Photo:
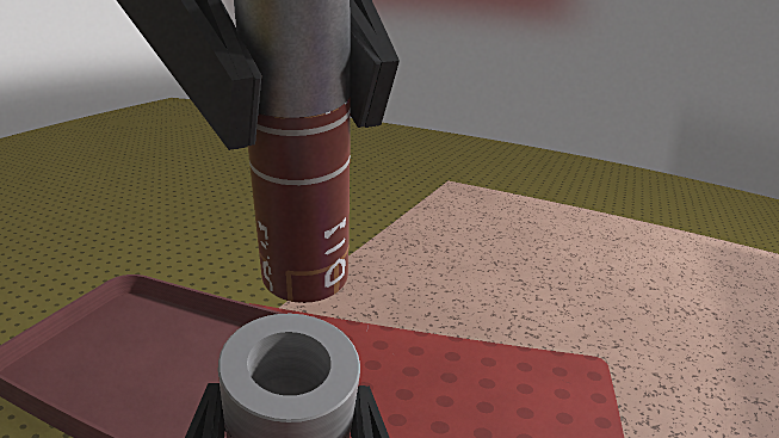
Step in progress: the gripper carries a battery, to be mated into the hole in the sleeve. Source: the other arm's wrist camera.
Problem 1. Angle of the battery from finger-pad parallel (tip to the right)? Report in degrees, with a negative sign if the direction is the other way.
4

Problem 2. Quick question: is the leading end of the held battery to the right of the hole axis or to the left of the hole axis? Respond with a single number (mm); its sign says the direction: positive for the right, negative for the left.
2

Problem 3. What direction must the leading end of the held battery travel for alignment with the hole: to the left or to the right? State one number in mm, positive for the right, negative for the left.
-2

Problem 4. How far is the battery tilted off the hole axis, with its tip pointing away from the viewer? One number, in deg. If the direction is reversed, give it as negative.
1

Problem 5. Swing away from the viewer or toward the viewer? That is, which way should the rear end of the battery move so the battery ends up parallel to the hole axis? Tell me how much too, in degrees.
away, 1°

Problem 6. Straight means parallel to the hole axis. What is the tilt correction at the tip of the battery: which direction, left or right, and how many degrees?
Left, 4°

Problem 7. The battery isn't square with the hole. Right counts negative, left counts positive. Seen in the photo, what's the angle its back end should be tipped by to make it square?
-4°

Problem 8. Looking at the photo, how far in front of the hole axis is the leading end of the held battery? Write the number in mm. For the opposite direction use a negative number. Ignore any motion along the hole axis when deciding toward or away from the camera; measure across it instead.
2

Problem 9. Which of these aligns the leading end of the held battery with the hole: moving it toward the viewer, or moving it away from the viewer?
away

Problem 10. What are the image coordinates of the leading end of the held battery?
[304, 273]

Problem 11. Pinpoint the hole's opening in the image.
[289, 362]

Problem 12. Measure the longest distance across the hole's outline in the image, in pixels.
84 px

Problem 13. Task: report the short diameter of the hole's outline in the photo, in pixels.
63 px

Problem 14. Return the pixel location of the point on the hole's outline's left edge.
[247, 360]

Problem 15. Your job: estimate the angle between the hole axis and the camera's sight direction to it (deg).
40°

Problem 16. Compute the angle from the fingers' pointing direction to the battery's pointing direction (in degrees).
74°

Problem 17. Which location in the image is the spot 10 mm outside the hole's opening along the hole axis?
[289, 327]

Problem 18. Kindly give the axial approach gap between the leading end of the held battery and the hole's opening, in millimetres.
26 mm

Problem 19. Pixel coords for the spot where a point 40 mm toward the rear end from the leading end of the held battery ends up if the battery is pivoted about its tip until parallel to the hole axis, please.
[313, 36]

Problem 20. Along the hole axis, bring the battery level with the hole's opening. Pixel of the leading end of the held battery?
[301, 371]
